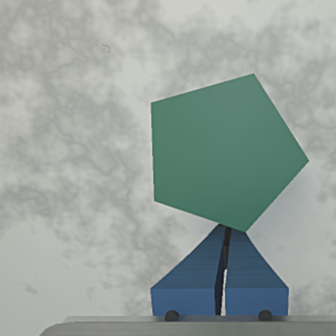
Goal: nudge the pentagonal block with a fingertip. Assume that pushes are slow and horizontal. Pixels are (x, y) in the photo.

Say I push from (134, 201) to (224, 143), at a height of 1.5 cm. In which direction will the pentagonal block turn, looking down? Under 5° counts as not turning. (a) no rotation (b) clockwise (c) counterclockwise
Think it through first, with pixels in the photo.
In the photo, it goes mostly right.
The center of mass is at (226, 145).
The push's line passes through the center of mass.
Pushing right, through the center of mass, slides it with almost no turn.
Answer: a
